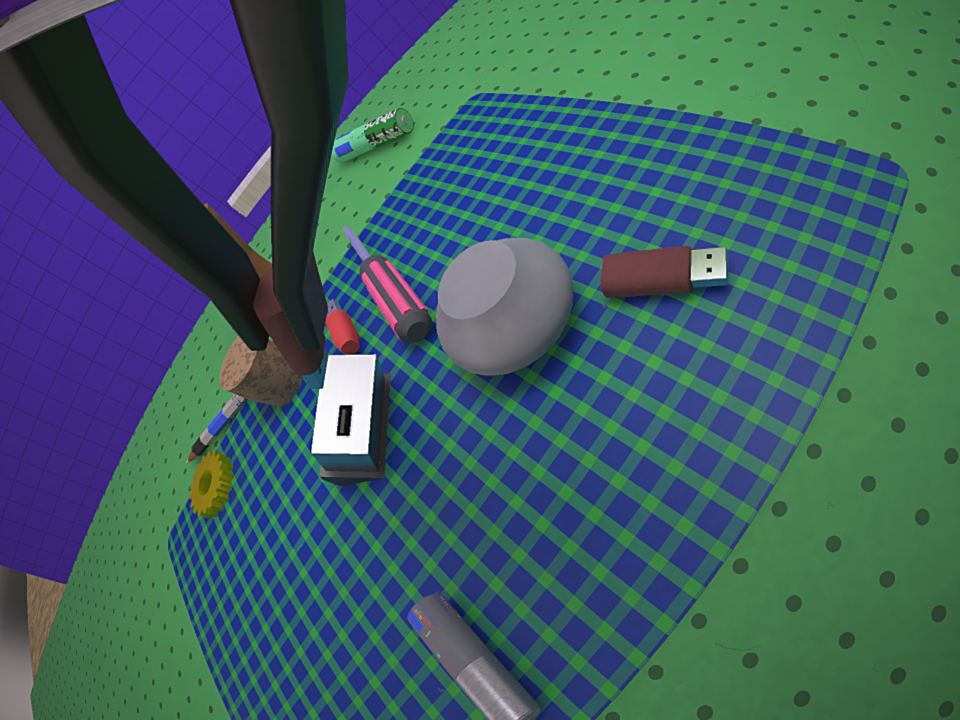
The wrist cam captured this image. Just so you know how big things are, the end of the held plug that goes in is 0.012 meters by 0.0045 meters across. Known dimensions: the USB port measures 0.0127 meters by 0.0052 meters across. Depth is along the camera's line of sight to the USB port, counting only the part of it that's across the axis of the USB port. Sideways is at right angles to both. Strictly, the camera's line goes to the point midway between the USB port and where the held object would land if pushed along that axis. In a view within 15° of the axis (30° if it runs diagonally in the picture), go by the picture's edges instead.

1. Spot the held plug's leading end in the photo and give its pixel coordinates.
(319, 372)
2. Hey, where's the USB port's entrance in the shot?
(344, 420)
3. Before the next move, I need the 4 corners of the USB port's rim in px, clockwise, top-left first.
(339, 404), (352, 404), (349, 436), (336, 436)
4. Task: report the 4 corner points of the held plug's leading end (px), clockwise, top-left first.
(315, 355), (328, 355), (323, 389), (310, 389)
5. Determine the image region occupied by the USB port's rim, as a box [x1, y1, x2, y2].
[336, 404, 352, 436]
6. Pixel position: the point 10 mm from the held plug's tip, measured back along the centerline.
(310, 356)
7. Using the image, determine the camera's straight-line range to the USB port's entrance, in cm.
19.6 cm
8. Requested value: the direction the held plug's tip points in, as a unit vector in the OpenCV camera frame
[0.02, 0.50, 0.87]
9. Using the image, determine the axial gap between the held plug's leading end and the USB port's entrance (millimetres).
35
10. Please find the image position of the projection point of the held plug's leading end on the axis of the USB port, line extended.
(319, 375)
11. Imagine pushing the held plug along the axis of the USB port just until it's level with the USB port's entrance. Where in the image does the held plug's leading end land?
(344, 417)
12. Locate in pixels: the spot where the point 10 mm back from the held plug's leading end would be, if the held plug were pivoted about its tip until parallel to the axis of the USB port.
(310, 356)
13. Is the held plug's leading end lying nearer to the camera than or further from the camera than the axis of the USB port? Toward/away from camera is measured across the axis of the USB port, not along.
further
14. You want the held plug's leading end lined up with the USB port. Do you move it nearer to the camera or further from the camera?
nearer
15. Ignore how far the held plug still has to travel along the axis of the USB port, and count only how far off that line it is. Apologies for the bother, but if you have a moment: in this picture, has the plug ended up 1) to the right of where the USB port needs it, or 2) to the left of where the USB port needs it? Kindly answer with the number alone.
1
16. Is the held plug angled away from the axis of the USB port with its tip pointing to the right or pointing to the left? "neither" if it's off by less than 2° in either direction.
neither
